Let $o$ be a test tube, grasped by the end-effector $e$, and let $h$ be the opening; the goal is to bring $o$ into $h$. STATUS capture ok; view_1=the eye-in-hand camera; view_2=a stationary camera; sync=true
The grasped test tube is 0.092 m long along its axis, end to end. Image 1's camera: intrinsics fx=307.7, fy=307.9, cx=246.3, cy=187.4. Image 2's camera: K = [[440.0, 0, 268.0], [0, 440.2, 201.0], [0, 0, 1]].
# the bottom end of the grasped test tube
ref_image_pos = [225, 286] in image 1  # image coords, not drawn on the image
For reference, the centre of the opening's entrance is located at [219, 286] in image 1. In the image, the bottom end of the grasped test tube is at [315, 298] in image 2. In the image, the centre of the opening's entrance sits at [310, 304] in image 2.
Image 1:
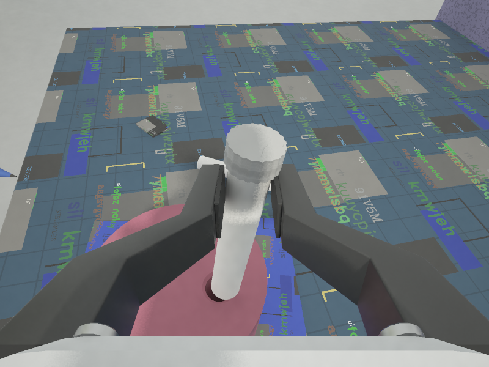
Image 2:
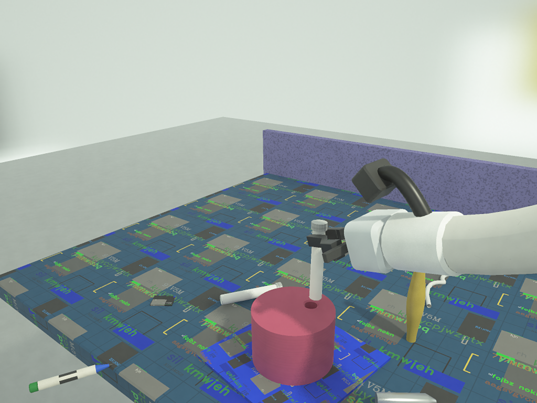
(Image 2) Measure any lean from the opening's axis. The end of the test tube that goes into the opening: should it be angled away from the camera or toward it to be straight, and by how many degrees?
Away from the camera, 5°
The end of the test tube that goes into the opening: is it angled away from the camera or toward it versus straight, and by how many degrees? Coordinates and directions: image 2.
Toward the camera, 5°
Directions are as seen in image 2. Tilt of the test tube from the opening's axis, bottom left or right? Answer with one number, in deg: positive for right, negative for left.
-1
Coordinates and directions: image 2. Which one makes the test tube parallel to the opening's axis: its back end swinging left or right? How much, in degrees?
1 degree left
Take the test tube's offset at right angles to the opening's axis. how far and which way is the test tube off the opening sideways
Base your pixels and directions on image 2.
5.0 mm right
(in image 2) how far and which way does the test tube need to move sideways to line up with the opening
5.0 mm left
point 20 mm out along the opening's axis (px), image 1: [219, 269]
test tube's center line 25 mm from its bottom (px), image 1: [230, 261]
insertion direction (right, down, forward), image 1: [-0.07, 0.65, 0.75]
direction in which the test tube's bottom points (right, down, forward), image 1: [-0.15, 0.68, 0.71]
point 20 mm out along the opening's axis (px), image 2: [311, 289]
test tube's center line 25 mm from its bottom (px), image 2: [316, 278]
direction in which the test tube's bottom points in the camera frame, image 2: [-0.02, 0.96, 0.27]
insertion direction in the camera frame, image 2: [0.01, 0.94, 0.35]
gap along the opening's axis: 9.0 mm
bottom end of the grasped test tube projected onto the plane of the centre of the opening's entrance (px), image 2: [315, 304]
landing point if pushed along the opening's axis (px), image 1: [225, 293]
